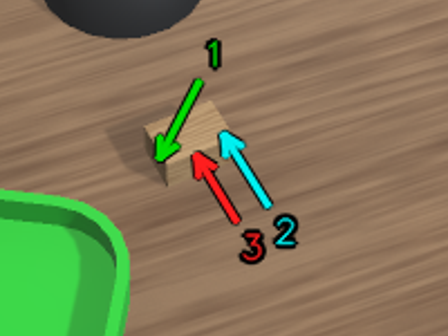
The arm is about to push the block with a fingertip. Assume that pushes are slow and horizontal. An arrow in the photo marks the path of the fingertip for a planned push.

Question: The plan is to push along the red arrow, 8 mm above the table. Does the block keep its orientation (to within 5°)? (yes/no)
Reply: yes

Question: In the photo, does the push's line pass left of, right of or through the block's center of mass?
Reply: Through it

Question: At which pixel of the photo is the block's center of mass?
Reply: (189, 143)

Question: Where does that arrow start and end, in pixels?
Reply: From (236, 220) to (196, 156)
